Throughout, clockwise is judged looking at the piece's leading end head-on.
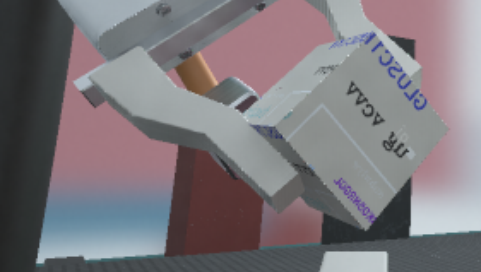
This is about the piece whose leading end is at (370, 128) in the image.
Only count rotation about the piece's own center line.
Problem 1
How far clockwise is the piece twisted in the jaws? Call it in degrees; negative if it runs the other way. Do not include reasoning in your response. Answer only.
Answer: -5
